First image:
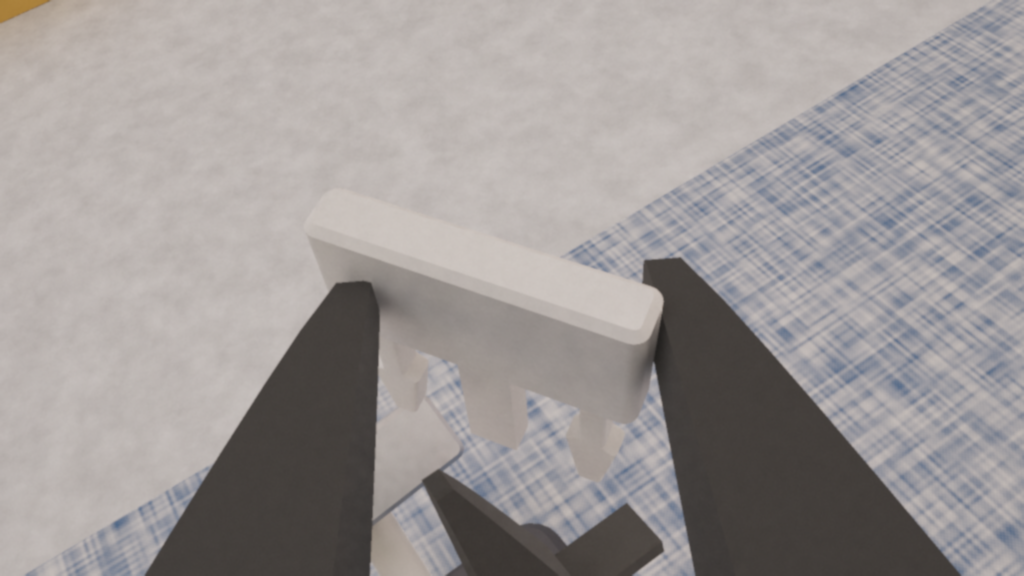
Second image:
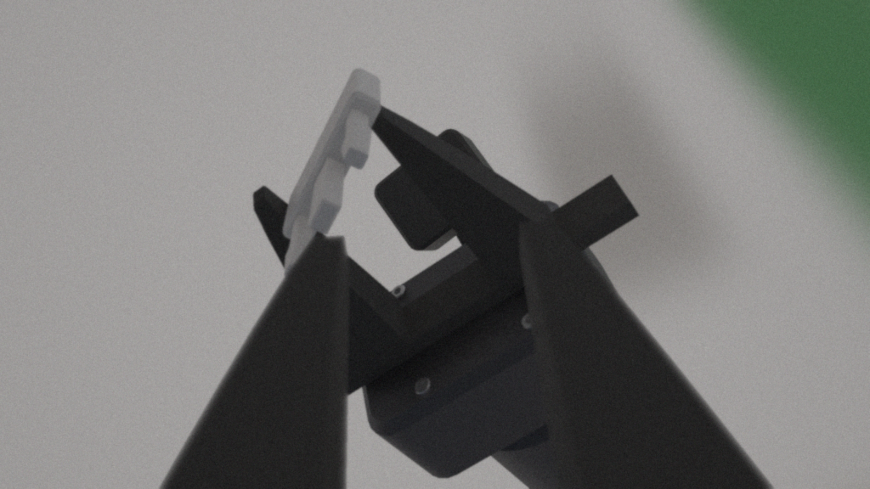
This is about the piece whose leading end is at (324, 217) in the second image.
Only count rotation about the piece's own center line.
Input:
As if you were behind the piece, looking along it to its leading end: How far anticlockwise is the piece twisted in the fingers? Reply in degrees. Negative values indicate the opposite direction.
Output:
-26.9
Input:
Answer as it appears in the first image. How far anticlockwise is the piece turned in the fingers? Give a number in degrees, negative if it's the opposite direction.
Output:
-26.9
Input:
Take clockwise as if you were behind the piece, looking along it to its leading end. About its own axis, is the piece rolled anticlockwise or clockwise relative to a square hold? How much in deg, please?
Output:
clockwise, 26.9 degrees
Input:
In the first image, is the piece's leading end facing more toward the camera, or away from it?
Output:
away
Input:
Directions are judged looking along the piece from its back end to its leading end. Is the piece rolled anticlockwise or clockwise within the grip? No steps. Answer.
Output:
clockwise
